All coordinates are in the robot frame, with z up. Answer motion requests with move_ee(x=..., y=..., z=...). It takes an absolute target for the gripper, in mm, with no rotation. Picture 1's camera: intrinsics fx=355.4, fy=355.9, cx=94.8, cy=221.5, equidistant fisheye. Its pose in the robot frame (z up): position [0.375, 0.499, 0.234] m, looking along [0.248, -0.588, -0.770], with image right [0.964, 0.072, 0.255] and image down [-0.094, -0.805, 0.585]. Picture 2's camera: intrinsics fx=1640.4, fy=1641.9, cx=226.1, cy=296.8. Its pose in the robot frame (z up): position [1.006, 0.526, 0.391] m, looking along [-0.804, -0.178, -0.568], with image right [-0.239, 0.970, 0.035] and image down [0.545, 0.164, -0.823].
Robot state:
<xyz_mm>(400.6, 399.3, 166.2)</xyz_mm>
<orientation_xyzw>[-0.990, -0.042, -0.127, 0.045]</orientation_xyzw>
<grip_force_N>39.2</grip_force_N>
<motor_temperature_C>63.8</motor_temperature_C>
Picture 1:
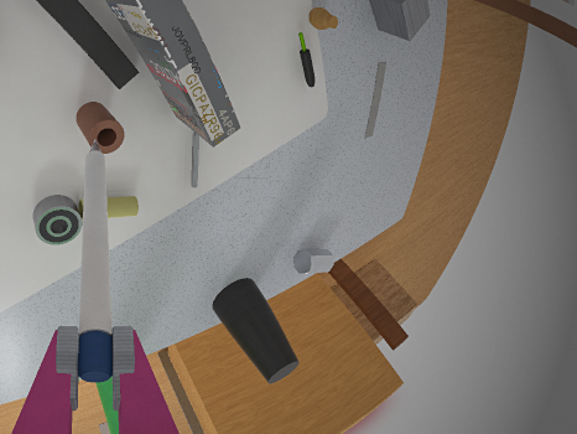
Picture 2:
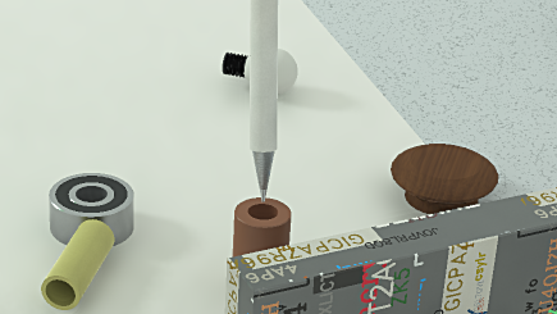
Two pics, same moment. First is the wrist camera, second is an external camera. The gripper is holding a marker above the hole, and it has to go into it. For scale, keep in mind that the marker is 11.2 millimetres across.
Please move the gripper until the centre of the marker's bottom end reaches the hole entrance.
move_ee(x=408.1, y=400.9, z=165.9)
